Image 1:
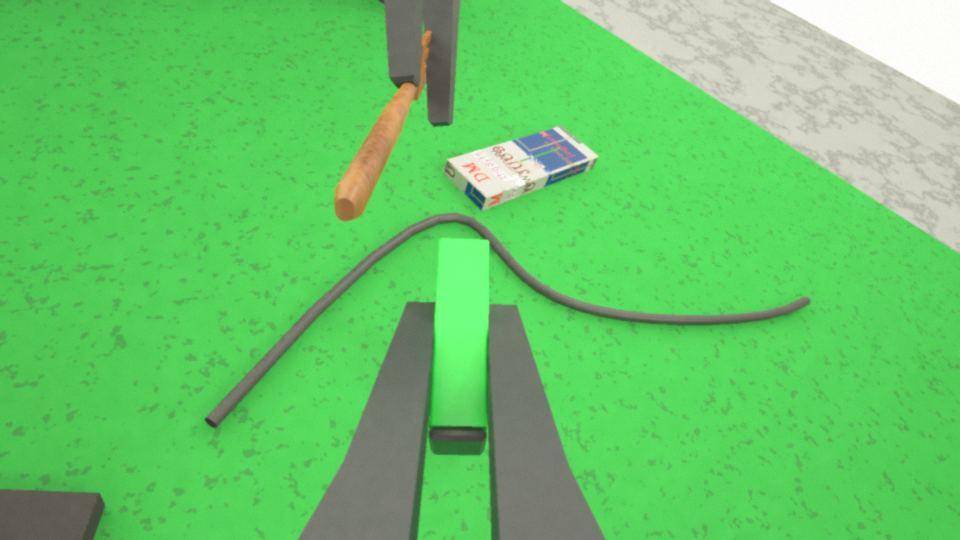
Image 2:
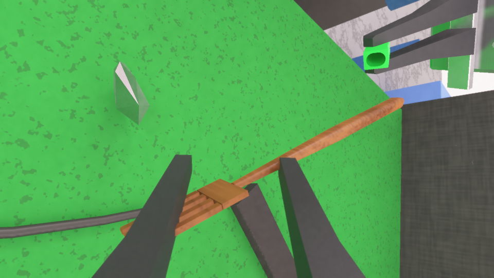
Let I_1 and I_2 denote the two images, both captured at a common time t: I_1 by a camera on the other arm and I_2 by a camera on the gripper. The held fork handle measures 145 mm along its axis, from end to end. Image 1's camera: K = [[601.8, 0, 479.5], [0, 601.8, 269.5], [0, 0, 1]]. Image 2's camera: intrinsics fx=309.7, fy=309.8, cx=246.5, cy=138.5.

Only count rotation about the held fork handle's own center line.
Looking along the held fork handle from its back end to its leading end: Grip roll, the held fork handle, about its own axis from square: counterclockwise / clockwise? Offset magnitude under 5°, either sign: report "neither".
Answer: counterclockwise
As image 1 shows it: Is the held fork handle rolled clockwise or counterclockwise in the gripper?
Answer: clockwise
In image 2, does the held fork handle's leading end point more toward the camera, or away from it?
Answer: away
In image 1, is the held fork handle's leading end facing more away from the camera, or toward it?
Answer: toward
